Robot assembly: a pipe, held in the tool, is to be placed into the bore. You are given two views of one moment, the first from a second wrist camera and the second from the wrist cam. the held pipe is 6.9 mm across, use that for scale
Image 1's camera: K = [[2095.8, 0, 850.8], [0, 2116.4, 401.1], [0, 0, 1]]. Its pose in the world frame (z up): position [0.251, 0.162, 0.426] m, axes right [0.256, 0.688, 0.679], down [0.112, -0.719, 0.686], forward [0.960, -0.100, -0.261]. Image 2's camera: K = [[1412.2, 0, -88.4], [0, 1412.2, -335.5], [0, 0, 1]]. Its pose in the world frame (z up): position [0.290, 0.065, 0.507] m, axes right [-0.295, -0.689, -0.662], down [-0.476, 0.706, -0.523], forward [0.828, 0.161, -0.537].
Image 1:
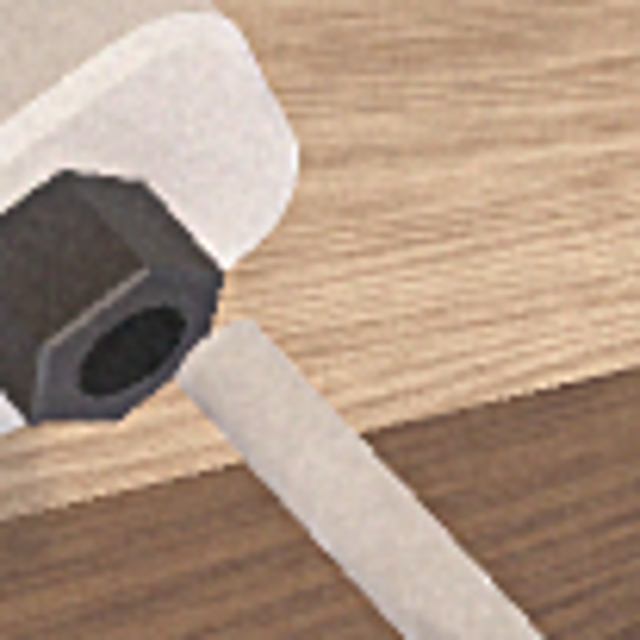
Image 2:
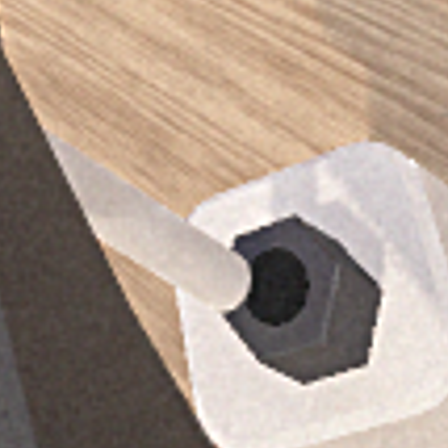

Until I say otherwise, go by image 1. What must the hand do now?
Tilt the pipe's back end 5° toward the viewer, pivoting on its tip. Move the pipe 4 mm to the left and 1 mm toward the viewer. Then slide it straight in.
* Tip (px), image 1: [216, 354]
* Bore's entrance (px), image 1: [132, 351]
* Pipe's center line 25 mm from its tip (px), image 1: [445, 606]
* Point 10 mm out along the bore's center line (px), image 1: [215, 449]
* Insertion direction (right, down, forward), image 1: [-0.68, -0.69, 0.26]
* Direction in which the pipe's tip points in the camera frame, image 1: [-0.69, -0.70, 0.18]
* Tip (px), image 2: [225, 281]
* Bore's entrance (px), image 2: [275, 286]
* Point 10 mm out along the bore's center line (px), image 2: [229, 261]
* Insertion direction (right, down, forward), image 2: [0.66, 0.52, 0.54]
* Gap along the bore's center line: 4 mm
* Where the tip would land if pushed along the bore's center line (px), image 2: [242, 290]
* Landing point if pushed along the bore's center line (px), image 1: [184, 317]
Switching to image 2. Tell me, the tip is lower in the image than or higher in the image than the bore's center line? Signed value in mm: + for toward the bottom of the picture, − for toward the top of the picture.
2
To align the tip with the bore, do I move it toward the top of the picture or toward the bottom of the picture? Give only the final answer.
Up
